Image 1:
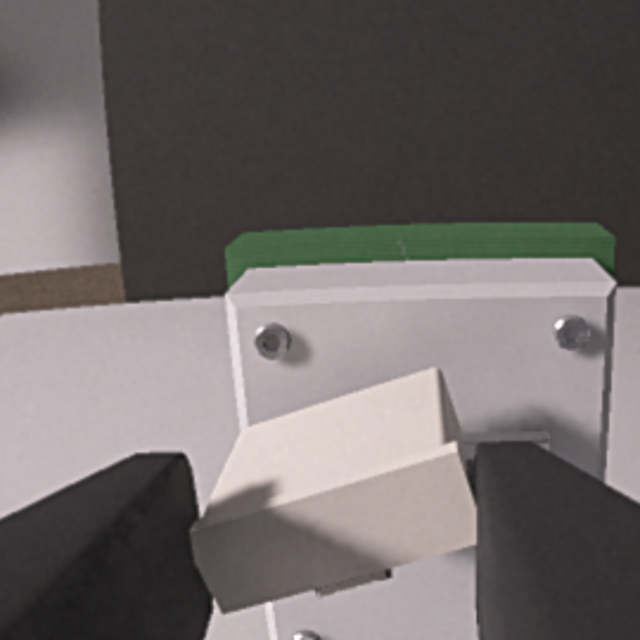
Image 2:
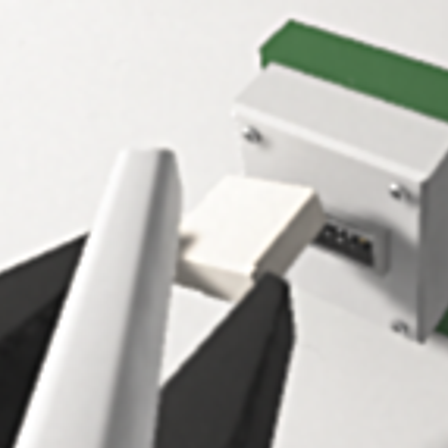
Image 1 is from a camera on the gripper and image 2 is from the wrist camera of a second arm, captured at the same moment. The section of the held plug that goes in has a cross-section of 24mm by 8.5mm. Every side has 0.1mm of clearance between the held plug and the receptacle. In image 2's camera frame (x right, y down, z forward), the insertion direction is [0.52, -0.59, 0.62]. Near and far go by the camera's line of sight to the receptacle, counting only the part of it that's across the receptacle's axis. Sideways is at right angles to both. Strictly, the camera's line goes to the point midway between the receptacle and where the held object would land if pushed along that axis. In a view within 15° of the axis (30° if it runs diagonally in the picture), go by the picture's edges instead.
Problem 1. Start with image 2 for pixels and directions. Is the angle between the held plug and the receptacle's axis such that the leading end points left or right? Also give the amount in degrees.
0°

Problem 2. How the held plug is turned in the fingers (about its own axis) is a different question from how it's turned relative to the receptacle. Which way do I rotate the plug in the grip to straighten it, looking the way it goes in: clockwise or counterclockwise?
clockwise

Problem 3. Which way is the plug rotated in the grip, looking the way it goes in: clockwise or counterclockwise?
counterclockwise

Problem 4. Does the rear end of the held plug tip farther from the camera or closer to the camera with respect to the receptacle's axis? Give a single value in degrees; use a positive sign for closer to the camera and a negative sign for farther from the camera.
0

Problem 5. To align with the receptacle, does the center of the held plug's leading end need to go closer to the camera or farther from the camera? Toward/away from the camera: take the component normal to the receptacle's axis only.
farther

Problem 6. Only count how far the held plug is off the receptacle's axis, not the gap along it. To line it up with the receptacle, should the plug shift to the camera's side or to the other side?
the other side

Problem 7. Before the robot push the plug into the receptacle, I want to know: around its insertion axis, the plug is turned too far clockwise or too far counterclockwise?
Too far counterclockwise

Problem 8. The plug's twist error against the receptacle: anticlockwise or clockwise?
The twist error is anticlockwise.

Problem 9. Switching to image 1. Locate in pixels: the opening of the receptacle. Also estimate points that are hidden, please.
x=431, y=493

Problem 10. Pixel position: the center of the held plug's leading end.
x=350, y=430

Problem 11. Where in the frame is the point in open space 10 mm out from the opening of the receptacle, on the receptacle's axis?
x=432, y=534

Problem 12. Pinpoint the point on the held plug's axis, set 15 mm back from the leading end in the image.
x=339, y=490

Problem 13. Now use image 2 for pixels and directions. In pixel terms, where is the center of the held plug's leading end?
x=276, y=197

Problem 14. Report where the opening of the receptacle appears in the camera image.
x=323, y=234

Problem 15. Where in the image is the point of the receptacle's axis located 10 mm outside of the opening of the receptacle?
x=298, y=266

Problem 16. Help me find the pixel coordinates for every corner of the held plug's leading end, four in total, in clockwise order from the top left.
x=226, y=174, x=317, y=188, x=329, y=221, x=239, y=204

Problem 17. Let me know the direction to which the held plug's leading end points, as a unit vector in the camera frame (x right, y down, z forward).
[0.51, -0.59, 0.63]

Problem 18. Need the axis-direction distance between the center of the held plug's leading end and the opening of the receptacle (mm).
3.0

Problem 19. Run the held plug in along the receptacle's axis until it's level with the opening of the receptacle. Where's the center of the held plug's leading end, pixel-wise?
x=284, y=187

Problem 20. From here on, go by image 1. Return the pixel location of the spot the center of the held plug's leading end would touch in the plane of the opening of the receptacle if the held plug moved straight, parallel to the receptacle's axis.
x=351, y=420

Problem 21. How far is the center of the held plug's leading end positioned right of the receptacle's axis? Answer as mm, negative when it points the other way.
-9.9

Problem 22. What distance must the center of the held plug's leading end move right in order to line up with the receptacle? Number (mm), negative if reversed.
9.9

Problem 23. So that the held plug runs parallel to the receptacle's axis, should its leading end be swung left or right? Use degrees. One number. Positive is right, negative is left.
0
